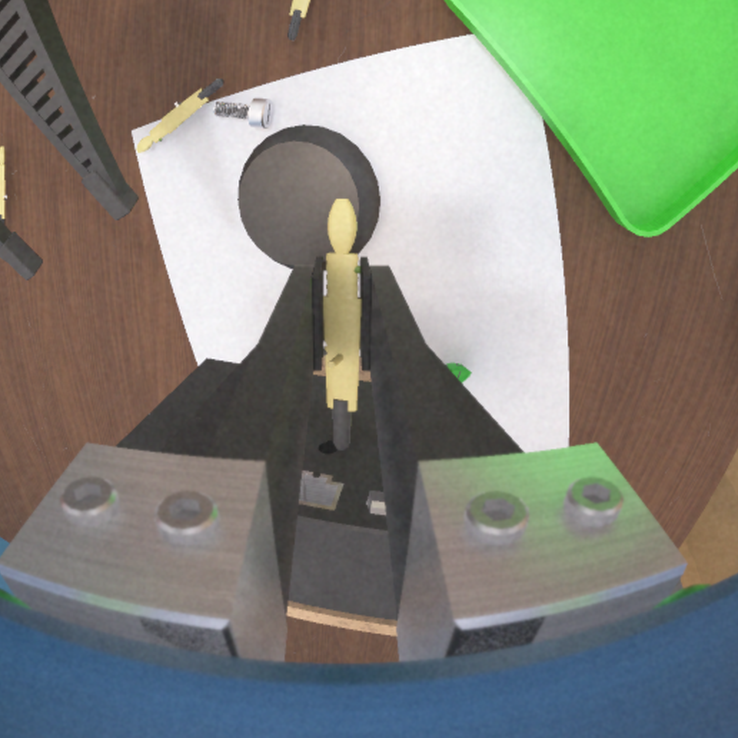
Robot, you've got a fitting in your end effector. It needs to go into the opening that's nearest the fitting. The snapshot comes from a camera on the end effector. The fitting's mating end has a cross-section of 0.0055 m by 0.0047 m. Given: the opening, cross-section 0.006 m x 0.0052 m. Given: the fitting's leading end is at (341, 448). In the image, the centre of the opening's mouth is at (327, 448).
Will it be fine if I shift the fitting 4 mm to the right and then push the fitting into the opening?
No. That move goes the wrong way. Tilt the fitting's back end 10° toward the viewer, pivoting on its tip. Twist it 6° anticlockwise, as seen from its back end. Shift the fitting 4 mm to the left. Then guide it straight in.
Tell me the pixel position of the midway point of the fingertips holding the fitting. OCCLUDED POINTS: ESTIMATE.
(341, 299)
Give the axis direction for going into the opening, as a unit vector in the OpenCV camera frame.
[-0.01, 0.96, 0.27]
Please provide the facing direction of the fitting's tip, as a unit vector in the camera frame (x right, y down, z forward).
[0.00, 1.00, 0.10]
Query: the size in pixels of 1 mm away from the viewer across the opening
2.3
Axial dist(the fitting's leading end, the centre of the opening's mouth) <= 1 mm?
Yes
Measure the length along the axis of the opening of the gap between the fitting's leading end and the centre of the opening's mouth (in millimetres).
0 mm
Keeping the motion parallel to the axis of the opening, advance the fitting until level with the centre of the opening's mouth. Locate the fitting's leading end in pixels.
(341, 449)
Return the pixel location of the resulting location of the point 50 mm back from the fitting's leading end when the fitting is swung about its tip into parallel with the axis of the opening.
(343, 273)
